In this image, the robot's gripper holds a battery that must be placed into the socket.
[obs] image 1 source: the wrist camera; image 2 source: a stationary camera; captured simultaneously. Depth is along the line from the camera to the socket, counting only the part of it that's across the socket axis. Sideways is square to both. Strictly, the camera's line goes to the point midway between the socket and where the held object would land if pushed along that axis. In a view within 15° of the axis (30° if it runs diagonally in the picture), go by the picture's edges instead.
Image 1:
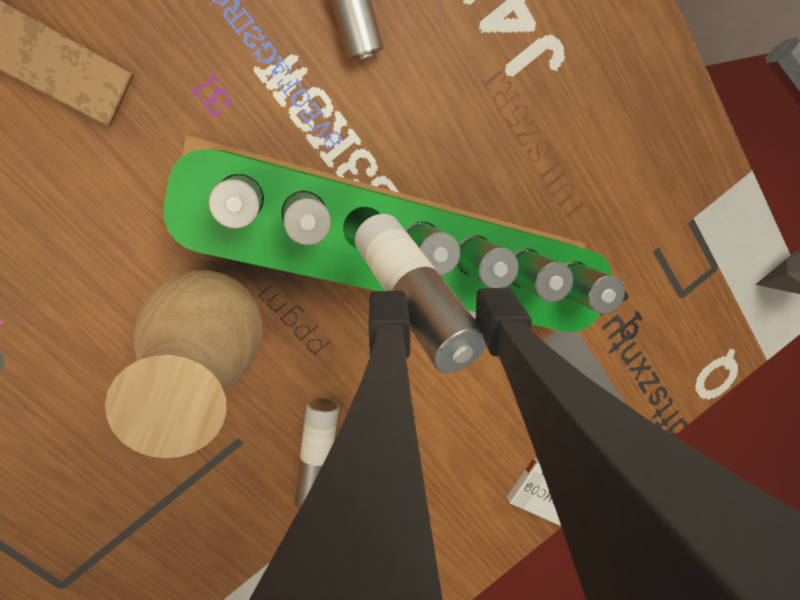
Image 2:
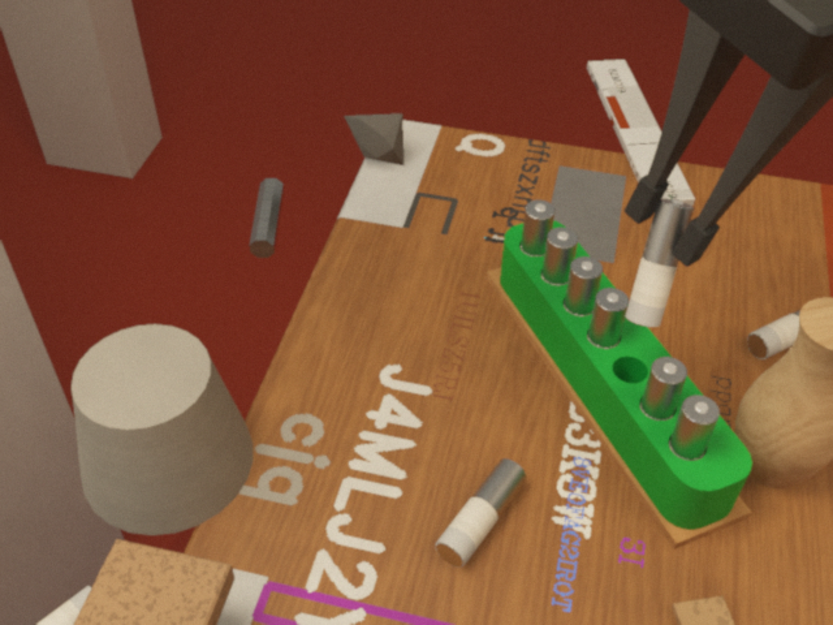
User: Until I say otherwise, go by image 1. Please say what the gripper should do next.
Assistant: Tilt the battery's rear end 14° to the left and 25° toward the top of the picture, pivoting on its tip. Move the battery 1 mm to the right and 3 mm toward the bottom of the picture. Then push it straight in.

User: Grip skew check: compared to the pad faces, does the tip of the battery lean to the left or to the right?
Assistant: Left

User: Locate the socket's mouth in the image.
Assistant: [364, 228]

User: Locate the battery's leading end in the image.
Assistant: [377, 234]

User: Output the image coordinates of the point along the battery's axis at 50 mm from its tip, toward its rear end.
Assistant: [461, 352]

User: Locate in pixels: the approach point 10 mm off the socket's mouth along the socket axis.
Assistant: [369, 232]

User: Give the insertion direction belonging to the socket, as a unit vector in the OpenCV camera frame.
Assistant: [-0.21, -0.26, 0.94]

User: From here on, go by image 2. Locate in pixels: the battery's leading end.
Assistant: [642, 321]

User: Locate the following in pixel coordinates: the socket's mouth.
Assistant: [630, 369]

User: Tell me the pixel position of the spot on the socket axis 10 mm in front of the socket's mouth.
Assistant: [634, 354]

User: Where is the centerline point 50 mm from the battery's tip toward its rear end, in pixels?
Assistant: [676, 203]

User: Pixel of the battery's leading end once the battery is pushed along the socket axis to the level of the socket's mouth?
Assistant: [627, 375]

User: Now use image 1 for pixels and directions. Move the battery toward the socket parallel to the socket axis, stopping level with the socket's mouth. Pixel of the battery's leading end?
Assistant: [360, 220]

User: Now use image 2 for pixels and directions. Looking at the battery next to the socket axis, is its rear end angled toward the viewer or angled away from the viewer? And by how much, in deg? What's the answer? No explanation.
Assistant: Away, 29°

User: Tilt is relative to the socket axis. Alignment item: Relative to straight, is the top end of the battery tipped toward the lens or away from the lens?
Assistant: The top end is tipped 29° away from the lens.
